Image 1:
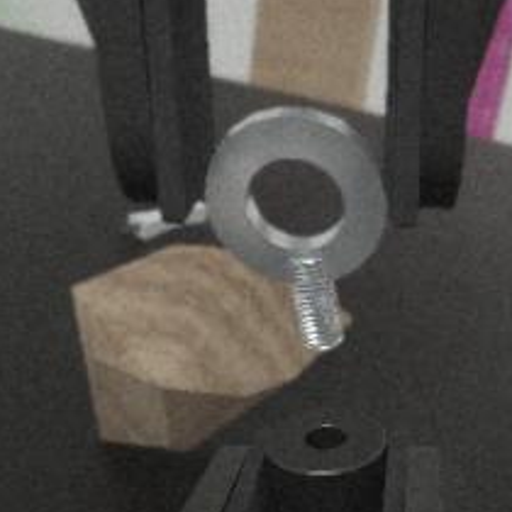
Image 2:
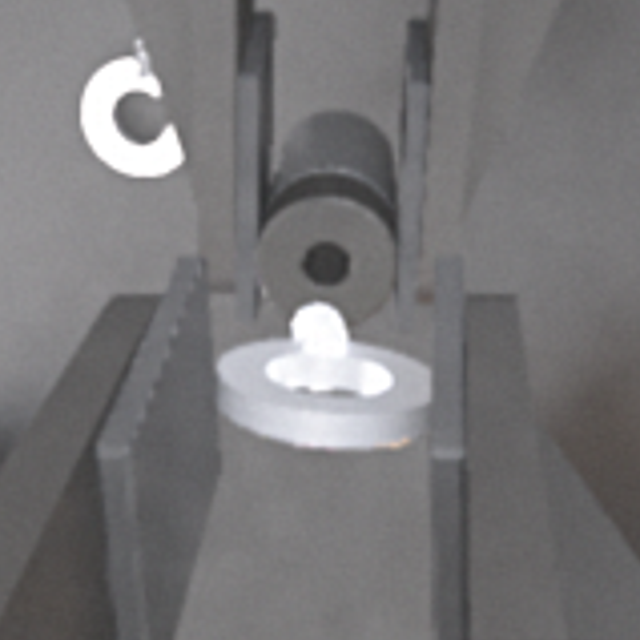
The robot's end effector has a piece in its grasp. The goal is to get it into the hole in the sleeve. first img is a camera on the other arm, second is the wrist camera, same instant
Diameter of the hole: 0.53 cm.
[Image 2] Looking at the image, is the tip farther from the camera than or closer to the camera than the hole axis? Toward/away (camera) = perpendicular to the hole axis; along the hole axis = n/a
farther
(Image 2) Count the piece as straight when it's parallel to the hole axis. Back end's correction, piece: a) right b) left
b
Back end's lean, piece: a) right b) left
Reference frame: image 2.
a
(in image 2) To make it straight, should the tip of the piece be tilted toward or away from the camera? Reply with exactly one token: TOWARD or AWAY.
TOWARD
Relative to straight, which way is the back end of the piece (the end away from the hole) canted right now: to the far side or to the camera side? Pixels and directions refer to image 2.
Camera side
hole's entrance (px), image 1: (325, 436)
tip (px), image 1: (323, 339)
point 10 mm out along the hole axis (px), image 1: (321, 367)
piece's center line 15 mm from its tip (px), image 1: (302, 227)
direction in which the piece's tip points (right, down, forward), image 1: [0.10, 0.80, 0.59]
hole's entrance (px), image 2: (326, 266)
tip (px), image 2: (317, 327)
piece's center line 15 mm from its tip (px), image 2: (325, 377)
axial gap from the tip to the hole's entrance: 13.0 mm
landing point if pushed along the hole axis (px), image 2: (323, 278)
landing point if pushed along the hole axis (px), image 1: (328, 430)
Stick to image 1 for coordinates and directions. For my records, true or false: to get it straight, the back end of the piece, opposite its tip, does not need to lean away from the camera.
False
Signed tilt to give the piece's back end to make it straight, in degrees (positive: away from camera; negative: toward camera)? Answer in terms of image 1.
+6.3°
